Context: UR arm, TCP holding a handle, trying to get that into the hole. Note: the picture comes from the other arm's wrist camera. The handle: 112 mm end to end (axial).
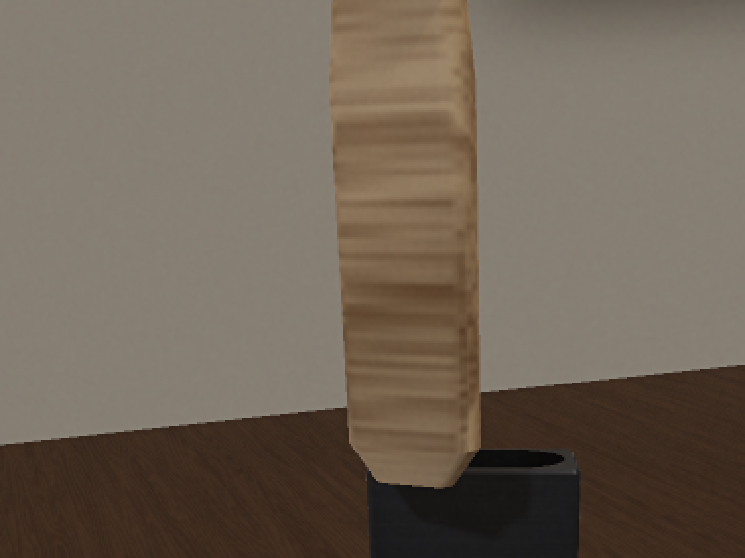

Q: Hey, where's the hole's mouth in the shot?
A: [473, 458]

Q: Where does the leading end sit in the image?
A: [415, 481]

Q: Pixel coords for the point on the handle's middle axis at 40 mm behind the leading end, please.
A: [400, 53]

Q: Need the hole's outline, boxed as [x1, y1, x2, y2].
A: [384, 449, 564, 468]

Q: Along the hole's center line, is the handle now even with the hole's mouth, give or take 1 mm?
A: Yes

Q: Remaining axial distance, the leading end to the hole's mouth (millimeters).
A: 0 mm

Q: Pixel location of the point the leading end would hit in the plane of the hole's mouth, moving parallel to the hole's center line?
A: [415, 484]

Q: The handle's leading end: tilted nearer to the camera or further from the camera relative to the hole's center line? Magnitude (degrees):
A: Further, 2°

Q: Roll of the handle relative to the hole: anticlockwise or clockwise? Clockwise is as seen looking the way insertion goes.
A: Clockwise

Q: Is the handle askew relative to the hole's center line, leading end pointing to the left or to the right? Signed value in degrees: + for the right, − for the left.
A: 1

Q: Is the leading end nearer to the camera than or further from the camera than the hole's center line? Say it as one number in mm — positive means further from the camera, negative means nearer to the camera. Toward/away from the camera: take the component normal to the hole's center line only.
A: -14

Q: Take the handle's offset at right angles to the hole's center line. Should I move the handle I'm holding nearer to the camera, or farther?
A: I should move it farther.
